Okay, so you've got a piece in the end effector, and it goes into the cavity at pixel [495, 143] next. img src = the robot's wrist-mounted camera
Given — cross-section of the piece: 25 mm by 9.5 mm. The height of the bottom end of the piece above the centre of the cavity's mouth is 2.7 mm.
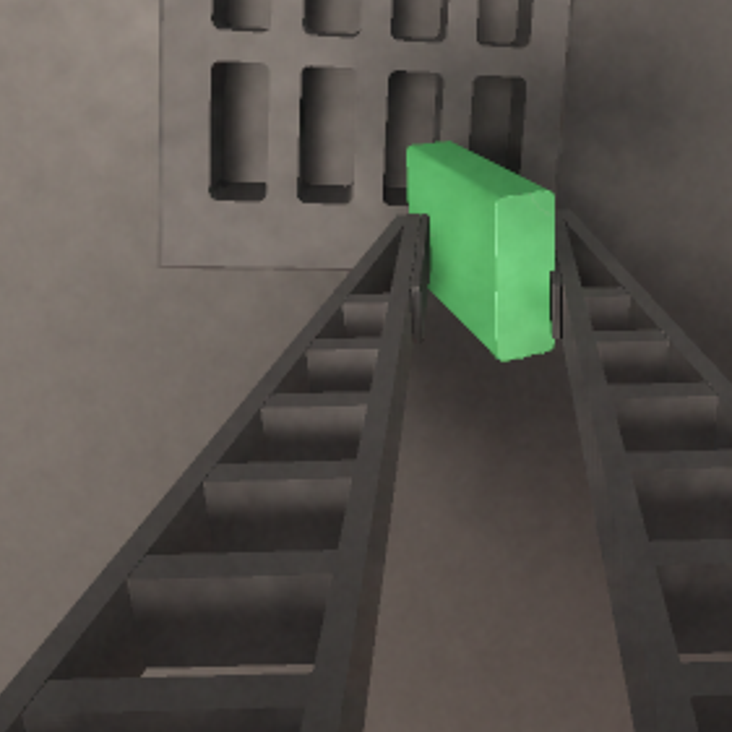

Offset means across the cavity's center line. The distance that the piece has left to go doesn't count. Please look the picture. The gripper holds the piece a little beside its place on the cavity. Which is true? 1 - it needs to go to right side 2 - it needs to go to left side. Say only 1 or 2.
1

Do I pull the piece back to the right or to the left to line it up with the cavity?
right

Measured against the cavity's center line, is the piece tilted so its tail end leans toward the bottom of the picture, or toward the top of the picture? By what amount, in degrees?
down, 1.0°

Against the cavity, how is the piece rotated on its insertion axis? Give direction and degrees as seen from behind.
Anticlockwise 5.4°

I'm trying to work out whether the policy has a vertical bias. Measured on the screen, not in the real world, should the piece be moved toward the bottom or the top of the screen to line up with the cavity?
Top

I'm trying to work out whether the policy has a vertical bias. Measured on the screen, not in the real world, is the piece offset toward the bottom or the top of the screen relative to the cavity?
Bottom

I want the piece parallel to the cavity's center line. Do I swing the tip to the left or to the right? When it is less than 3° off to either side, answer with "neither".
right

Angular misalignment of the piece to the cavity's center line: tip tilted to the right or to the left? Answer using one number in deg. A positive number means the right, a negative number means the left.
-15.9

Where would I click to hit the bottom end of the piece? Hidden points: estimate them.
(432, 208)

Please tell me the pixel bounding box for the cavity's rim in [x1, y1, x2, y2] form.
[464, 74, 527, 209]

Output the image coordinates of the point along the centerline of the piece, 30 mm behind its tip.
(501, 258)

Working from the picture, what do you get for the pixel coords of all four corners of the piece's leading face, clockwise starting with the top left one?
(406, 145), (454, 140), (457, 266), (410, 275)

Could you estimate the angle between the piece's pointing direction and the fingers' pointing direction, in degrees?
24.4°

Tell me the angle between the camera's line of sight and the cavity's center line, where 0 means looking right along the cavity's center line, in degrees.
14.0°

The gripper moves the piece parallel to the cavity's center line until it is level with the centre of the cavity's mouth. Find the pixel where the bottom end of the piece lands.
(431, 204)
